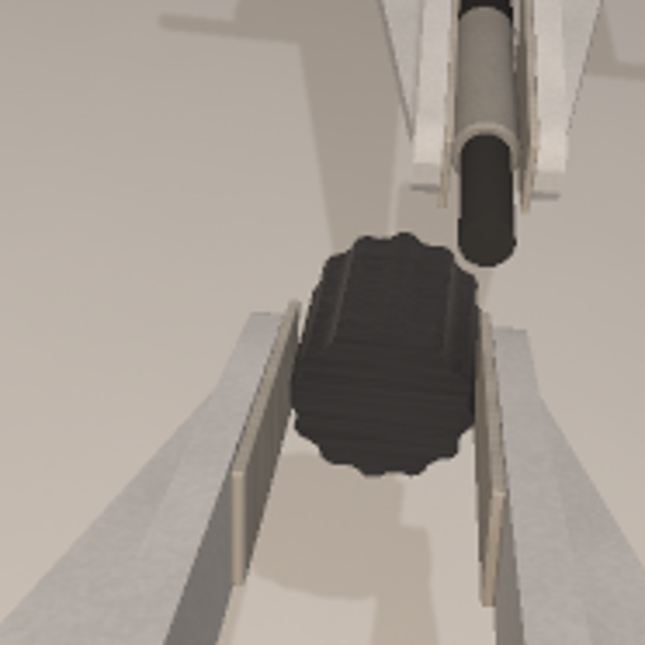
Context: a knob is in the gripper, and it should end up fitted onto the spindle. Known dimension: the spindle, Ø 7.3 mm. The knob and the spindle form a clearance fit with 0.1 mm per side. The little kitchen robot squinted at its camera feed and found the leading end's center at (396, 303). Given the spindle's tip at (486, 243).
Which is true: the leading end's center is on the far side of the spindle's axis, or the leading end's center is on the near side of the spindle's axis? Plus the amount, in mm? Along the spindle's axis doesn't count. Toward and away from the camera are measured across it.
Far side, 5.0 mm
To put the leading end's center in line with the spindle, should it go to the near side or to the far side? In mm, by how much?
Near side, 5.0 mm
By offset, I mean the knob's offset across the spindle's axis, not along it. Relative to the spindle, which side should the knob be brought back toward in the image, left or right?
Right
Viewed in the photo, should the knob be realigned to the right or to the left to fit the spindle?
Right
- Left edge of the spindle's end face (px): (458, 242)
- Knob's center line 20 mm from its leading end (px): (379, 406)
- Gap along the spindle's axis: 6.9 mm
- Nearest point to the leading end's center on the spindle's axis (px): (487, 273)
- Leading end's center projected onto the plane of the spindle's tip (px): (399, 273)
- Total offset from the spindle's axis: 12.0 mm
